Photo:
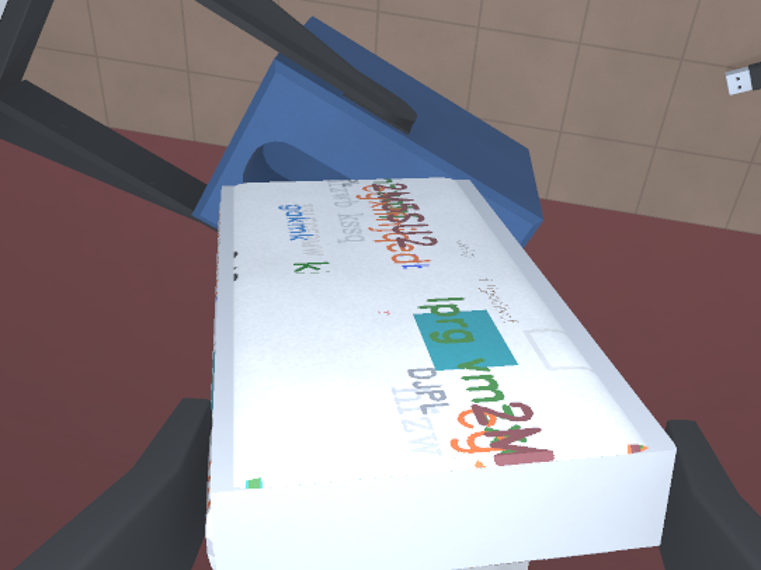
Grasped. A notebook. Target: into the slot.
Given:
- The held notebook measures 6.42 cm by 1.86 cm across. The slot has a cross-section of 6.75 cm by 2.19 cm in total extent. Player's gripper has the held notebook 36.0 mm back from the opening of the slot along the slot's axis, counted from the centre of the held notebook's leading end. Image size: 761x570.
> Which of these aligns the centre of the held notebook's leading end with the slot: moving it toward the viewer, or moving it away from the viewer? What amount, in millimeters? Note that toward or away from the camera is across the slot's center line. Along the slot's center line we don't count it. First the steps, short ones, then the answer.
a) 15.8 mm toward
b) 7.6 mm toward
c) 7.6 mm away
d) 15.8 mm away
Tip at [347, 213], slot at [349, 217]
Gap along the axis ≈ 36.0 mm
Pushed straight in, it lands at [361, 169]
Its miss has a component of 49.6 px toward the viewer
Scale that way ≈ 3.14 px/mm
Offset = 49.6 / 3.14 = 15.8 mm
Answer: d
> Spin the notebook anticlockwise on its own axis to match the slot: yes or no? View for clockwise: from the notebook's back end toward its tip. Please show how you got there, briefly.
Across its tip, its midline runs from [221, 217] to [465, 209]
Matched to the slot, that would run from [234, 157] to [448, 264]
So it's rolled about 29° anticlockwise
Answer: no
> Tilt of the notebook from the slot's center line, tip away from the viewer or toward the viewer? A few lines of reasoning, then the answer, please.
Tip at [347, 213]
50 mm back along its center line: [373, 291]
If it were straight, that would be at [319, 299]
The difference has a component of 20.5 px toward the viewer
At about 4.24 px/mm, that's 20.5 / 4.24 = 4.8 mm
Its back end leans asin(4.8 / 50) = 6° that way, so its tip points away from the viewer
Answer: away
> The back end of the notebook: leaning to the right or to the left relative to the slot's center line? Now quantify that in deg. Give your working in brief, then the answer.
Tip at [347, 213]
50 mm back along its center line: [373, 291]
If it were straight, that would be at [319, 299]
The difference has a component of 48.8 px to the right
At about 4.79 px/mm, that's 48.8 / 4.79 = 10.2 mm
Its back end leans asin(10.2 / 50) = 12° that way, so its tip points to the left
Answer: 12 degrees right
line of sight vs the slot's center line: 22 degrees
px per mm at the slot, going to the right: 3.3
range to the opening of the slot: 27.8 cm
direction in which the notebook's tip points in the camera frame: [-0.21, -0.41, 0.89]
